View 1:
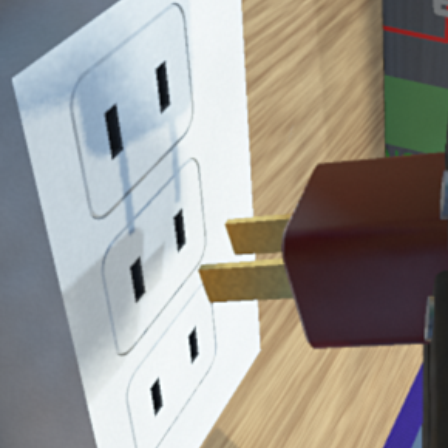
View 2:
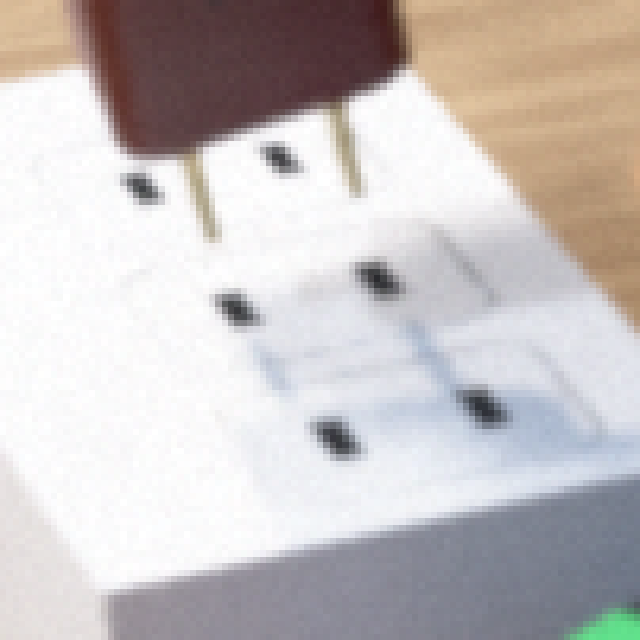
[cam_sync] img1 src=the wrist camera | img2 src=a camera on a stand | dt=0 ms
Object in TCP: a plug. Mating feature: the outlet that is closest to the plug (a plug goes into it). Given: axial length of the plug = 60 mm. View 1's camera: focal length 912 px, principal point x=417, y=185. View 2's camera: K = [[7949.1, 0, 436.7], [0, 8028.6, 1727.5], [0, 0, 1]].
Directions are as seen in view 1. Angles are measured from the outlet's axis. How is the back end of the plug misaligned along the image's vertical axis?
Tilted up

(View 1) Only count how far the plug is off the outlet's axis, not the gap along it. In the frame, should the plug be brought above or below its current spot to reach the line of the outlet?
Below

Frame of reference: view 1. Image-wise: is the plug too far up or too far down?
Too far up

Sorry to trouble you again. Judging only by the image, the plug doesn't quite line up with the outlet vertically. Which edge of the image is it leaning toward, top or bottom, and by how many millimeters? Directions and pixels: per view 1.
Top, 1.6 mm

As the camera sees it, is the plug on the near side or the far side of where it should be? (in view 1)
the far side

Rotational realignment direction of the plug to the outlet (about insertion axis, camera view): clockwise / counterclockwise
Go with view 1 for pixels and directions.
counterclockwise

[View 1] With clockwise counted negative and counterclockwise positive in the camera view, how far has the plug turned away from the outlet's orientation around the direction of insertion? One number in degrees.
-4°

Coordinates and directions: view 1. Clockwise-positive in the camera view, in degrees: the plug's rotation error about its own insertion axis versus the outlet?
4°
